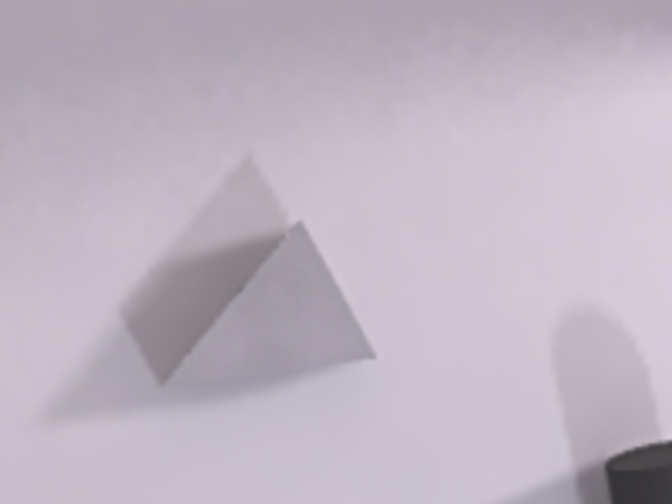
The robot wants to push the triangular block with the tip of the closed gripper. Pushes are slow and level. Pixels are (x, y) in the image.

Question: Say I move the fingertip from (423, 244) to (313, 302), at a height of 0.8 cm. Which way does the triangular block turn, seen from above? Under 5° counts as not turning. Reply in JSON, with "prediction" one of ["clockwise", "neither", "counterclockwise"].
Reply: {"prediction": "neither"}

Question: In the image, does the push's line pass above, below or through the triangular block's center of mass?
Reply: Through it

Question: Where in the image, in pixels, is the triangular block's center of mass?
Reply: (276, 322)

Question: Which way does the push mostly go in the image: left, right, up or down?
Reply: left
